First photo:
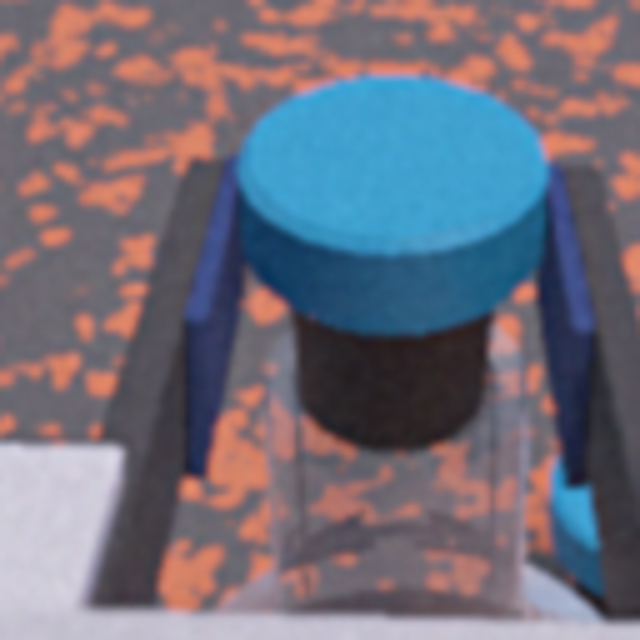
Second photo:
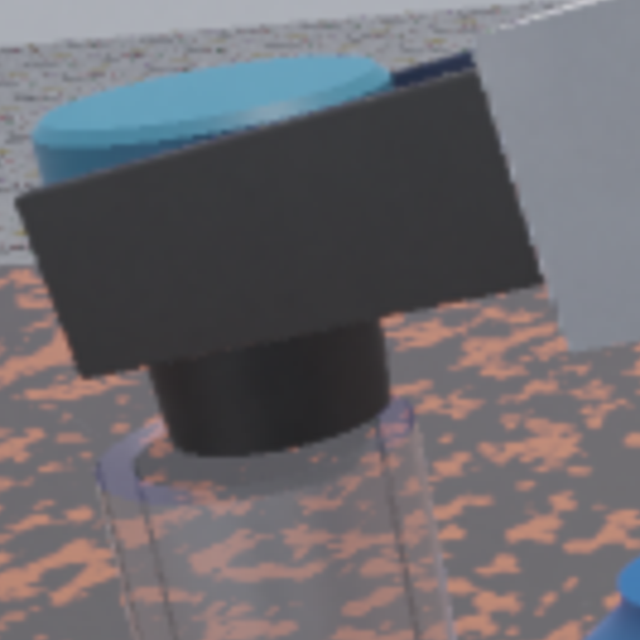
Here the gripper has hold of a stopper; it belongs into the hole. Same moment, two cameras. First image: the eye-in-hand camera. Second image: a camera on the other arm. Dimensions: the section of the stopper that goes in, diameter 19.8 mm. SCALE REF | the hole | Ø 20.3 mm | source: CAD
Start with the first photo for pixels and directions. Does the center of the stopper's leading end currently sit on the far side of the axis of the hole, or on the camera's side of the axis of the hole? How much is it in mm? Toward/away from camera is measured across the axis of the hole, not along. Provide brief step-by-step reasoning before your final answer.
The first photo: leading end at x=392, y=384, hole at x=395, y=379
The second photo: leading end at x=281, y=417, hole at x=257, y=441
Let g be the gap along the axis, d the offset away from the first photo's camera, and s the offset to the right in the first photo
s ≈ -0.3 mm
In the first photo it looks -0.4 mm out along the axis: 0.73 g + 0.68 d = -0.4
In the second photo it looks 2.3 mm across the axis (right is positive): -0.77 d + 0.64 s = 2.3
Solving: g = 2.5 mm, d = -3.2 mm
Answer: camera's side, 3.2 mm
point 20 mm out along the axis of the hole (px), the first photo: x=392, y=215
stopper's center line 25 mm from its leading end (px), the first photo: x=393, y=166
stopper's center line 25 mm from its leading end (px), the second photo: x=215, y=113
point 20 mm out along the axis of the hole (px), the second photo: x=207, y=206
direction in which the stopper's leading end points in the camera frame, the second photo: [0.13, 0.93, 0.34]
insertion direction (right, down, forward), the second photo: [0.12, 0.92, 0.37]
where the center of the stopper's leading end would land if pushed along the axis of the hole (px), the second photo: x=287, y=444
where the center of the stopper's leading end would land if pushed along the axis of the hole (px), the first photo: x=392, y=403
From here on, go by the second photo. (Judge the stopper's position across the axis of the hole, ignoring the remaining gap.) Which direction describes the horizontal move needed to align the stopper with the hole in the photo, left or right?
Left
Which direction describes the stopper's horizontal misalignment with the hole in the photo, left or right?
Right
